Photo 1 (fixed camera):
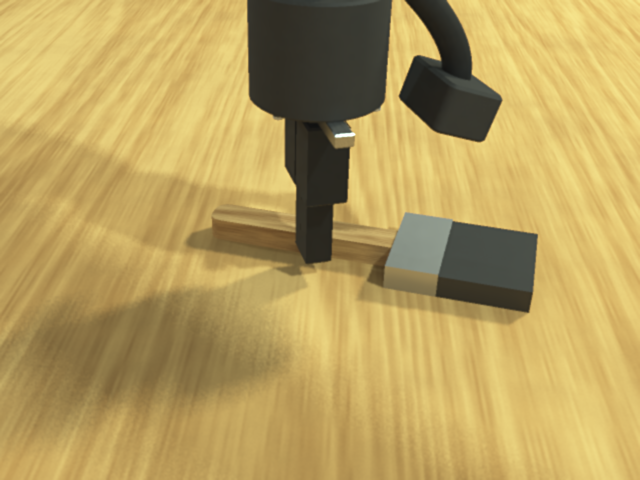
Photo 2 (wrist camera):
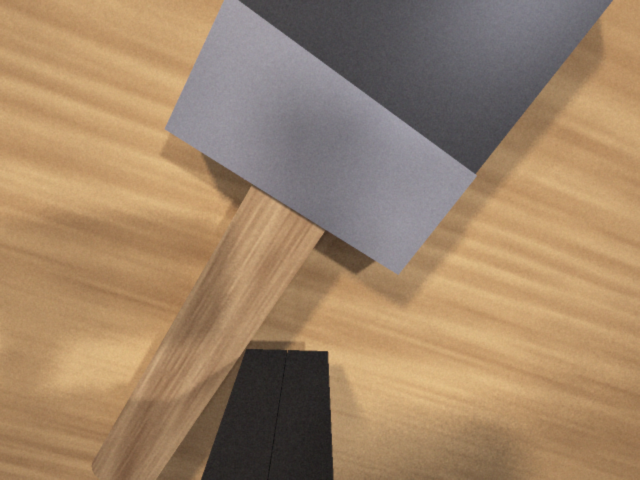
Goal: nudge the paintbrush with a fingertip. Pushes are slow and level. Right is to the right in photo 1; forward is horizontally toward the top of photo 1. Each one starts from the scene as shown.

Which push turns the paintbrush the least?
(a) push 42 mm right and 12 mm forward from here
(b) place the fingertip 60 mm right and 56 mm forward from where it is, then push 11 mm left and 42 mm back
(b)

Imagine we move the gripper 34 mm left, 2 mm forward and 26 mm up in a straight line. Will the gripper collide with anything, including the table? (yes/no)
no

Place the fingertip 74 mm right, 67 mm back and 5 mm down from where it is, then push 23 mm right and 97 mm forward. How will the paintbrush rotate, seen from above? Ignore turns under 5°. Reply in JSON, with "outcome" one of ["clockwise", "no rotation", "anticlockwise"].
{"outcome": "anticlockwise"}

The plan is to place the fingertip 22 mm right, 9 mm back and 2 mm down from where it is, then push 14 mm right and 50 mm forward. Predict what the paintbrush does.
It slides, and turns clockwise by about 30° (seen from above).

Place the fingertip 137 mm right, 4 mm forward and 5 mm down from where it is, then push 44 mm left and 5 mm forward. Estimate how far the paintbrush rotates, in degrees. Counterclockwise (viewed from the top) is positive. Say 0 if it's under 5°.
0

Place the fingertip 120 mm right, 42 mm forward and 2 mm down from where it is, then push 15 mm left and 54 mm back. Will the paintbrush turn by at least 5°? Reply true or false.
true

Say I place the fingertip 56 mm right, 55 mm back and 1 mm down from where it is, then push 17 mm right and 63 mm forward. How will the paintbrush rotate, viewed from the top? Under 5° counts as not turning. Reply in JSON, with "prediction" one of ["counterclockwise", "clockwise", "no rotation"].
{"prediction": "counterclockwise"}

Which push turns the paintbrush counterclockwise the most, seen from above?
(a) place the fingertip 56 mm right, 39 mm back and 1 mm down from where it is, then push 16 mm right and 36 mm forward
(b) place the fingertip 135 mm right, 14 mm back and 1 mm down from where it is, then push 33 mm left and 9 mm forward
(a)

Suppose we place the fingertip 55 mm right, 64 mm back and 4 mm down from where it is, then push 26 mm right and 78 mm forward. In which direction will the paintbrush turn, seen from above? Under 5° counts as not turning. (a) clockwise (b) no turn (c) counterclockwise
c

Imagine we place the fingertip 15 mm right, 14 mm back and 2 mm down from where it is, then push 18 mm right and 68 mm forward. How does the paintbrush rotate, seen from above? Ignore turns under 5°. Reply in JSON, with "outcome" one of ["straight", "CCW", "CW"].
{"outcome": "CW"}

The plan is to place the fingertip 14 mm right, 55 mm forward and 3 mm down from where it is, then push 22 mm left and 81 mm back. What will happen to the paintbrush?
It slides, and turns counterclockwise by about 45° (seen from above).

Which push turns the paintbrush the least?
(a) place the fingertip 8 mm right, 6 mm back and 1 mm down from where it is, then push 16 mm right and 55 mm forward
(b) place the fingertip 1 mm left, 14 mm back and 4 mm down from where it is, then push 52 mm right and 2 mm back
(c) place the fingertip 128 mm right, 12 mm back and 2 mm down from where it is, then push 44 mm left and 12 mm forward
(c)
